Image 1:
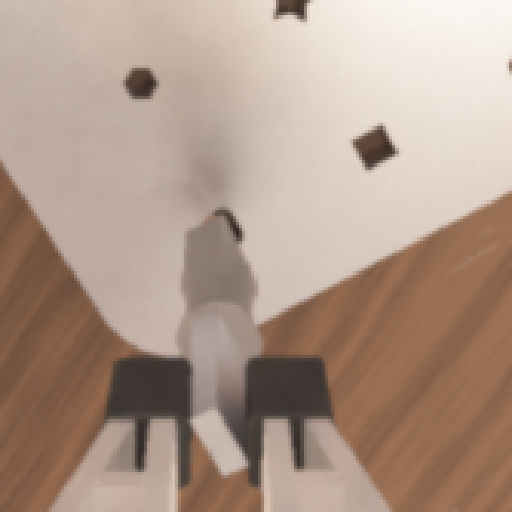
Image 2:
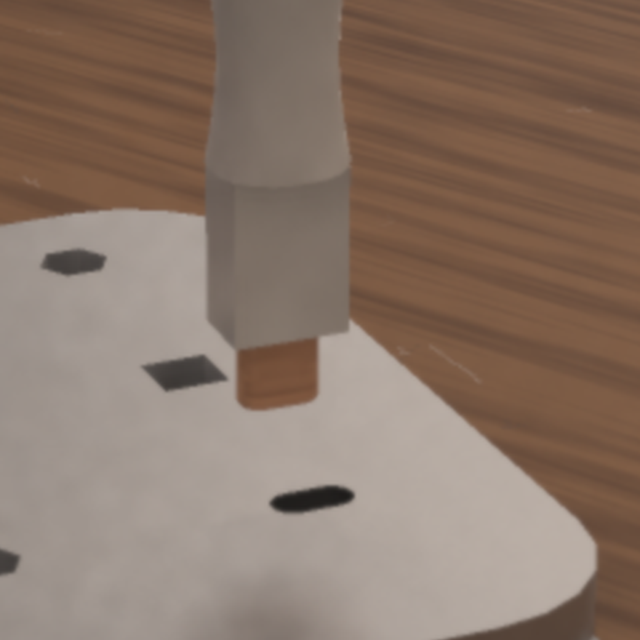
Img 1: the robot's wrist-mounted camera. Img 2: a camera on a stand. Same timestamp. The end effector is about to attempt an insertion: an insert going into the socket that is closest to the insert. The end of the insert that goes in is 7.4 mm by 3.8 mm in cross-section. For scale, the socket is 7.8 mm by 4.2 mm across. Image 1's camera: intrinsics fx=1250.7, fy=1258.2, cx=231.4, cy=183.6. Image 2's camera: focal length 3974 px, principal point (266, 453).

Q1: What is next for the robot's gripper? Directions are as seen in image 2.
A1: Shift the insert 3.0 mm right and 1.5 mm farther from the camera. Then guide it straight in.
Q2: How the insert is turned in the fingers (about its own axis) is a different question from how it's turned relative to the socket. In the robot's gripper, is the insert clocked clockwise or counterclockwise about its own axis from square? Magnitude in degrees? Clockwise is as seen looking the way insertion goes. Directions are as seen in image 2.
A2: 27.5 degrees counterclockwise
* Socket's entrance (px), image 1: (227, 227)
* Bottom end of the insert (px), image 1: (218, 233)
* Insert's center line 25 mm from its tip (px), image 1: (218, 294)
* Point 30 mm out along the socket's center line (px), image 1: (232, 295)
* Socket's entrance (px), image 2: (312, 499)
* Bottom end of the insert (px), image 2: (277, 398)
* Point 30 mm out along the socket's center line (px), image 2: (311, 180)
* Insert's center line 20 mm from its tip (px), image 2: (277, 184)
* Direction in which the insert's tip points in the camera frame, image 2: [0.00, 0.90, 0.44]
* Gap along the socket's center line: 10.4 mm
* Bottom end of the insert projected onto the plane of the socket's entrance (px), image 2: (278, 506)
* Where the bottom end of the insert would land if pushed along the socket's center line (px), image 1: (217, 212)
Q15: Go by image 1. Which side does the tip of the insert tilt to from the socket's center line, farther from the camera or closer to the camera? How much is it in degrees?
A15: 0.4 degrees closer
